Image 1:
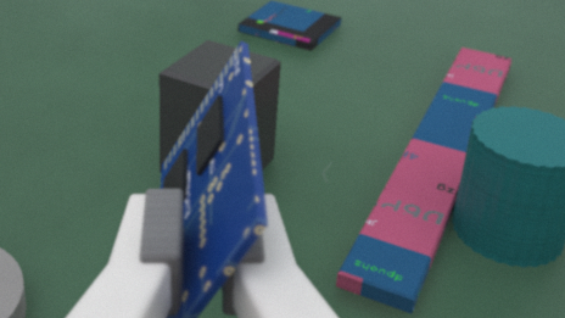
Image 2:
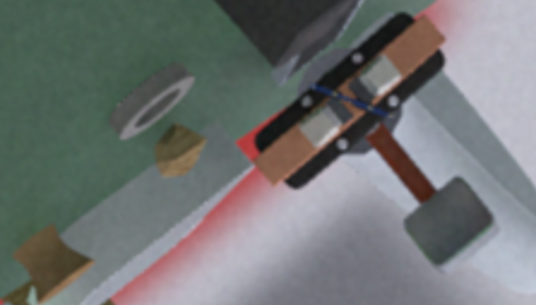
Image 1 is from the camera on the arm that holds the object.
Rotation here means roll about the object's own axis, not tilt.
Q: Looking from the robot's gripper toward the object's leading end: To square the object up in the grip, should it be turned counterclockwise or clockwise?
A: Counterclockwise
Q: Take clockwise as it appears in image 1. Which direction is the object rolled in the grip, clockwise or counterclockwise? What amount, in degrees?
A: Clockwise, 28.5 degrees
